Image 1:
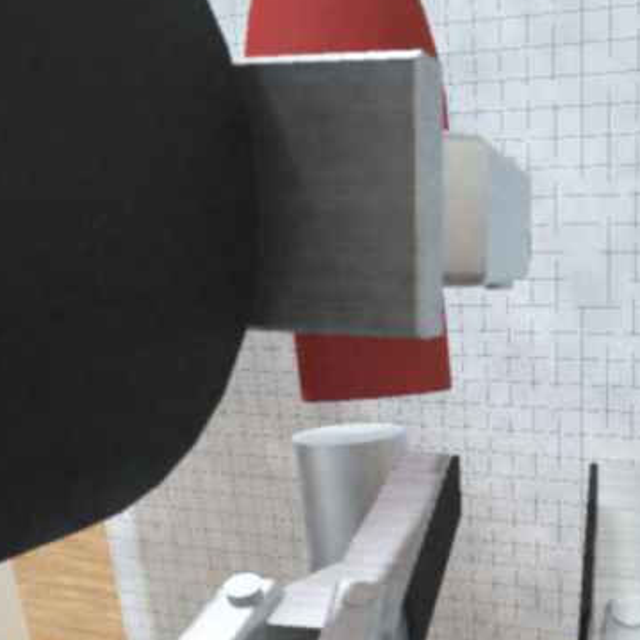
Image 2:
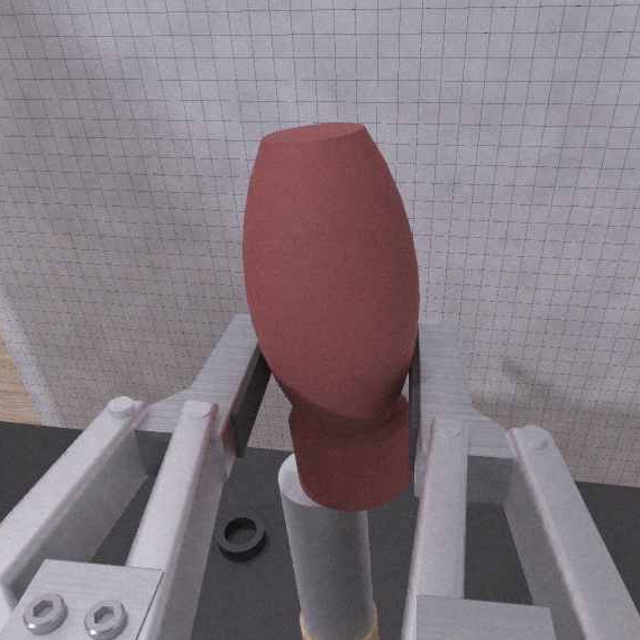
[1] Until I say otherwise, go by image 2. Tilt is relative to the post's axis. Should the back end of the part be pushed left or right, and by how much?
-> Right, 2°

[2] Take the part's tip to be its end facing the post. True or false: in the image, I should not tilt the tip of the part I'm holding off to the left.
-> False

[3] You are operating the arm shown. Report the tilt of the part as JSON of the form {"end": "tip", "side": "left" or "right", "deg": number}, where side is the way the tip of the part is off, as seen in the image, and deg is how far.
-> {"end": "tip", "side": "right", "deg": 2}

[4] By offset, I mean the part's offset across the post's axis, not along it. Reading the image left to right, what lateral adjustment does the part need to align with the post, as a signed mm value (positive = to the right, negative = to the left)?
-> -9.4 mm

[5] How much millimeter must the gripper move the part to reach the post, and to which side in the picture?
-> 9.4 mm to the left

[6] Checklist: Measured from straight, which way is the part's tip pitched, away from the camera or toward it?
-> The tip is pitched 5° toward the camera.

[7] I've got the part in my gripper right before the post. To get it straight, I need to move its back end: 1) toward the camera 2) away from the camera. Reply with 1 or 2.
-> 1

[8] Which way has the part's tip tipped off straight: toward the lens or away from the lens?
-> Toward the lens, by 5°.

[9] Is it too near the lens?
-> Yes
